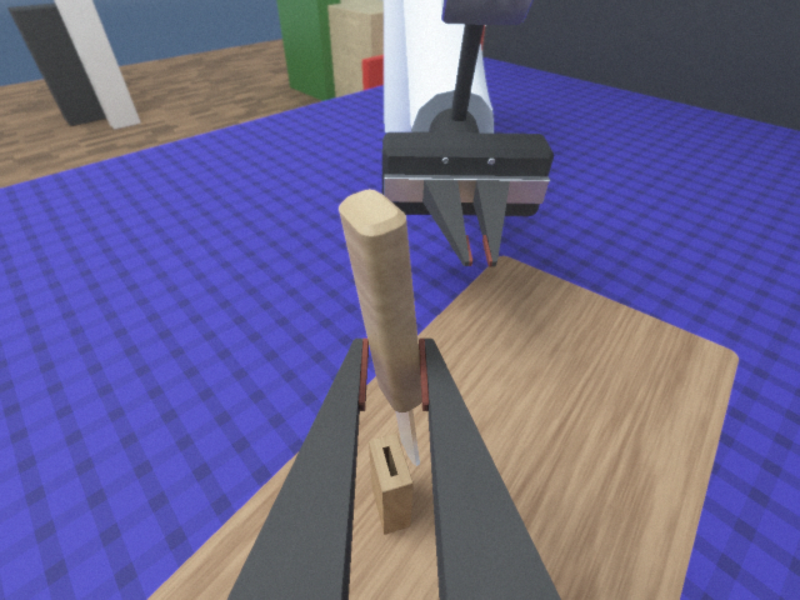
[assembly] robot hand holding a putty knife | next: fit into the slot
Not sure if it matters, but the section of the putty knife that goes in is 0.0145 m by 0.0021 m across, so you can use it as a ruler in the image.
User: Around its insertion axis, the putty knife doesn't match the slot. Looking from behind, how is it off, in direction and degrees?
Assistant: Counter-clockwise by 12°
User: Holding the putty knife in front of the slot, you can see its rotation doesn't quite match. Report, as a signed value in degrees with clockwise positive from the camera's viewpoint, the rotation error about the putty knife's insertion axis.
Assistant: -12 degrees
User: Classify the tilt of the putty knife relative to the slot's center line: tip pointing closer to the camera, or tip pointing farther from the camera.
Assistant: Farther
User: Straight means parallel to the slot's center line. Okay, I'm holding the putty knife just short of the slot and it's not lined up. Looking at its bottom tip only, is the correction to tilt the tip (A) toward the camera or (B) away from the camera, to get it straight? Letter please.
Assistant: A
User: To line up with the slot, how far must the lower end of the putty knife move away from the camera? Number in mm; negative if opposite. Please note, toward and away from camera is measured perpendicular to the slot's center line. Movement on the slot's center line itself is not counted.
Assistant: 4.2
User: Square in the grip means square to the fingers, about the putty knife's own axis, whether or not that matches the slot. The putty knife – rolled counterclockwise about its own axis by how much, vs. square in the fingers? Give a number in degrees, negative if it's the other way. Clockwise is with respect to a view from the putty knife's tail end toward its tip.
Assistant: 29
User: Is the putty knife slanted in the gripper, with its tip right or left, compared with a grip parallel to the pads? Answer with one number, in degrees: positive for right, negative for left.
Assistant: 6
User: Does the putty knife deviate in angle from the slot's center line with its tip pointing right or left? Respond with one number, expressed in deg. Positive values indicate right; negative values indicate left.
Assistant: 6
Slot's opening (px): [390, 460]
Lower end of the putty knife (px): [411, 459]
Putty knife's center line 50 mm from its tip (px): [402, 405]
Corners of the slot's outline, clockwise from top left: [382, 447], [389, 445], [398, 474], [390, 477]
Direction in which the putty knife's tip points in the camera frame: [0.10, 0.72, 0.69]
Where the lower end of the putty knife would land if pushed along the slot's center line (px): [411, 469]
